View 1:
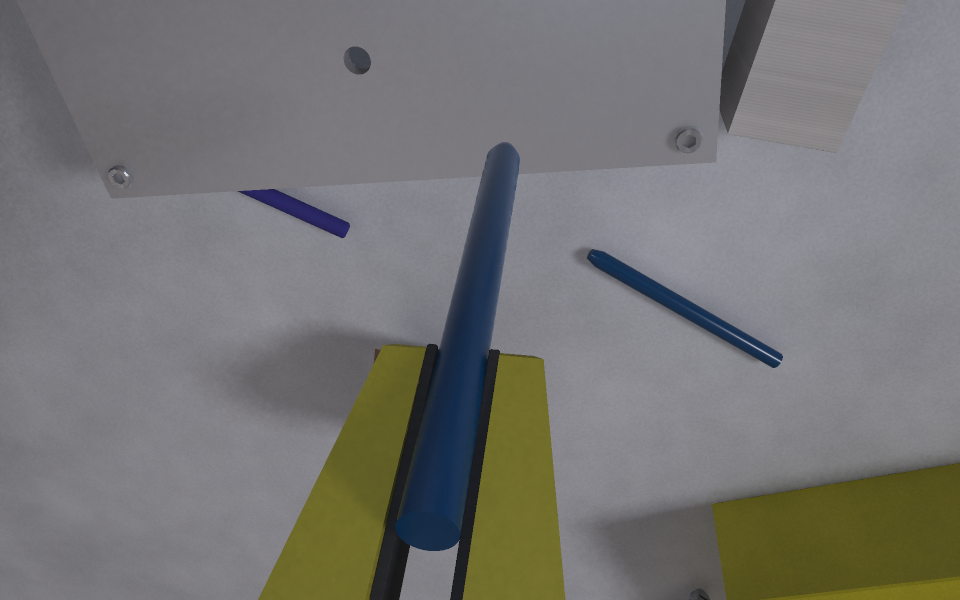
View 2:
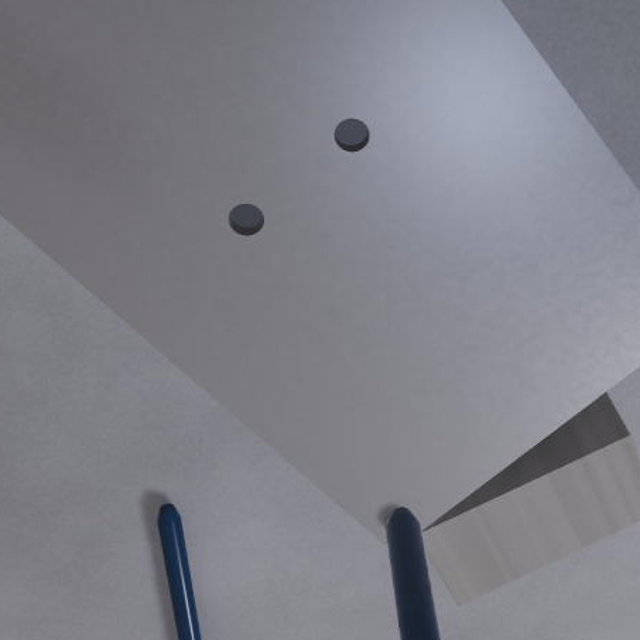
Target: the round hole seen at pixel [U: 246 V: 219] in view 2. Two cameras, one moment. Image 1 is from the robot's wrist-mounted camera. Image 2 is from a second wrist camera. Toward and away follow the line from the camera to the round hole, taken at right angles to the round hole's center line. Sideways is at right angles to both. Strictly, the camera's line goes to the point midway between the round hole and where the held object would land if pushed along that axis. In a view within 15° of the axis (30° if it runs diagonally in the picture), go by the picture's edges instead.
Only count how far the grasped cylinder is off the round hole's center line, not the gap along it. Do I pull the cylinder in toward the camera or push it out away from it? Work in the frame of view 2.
Pull it in toward the camera, 27.9 mm.
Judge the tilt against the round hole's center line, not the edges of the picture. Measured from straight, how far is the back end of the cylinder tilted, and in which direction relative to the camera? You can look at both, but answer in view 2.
2°, away from the camera
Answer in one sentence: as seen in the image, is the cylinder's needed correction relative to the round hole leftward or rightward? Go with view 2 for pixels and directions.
Its needed correction is leftward.
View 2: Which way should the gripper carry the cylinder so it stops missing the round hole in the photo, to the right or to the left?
It should carry it to the left.
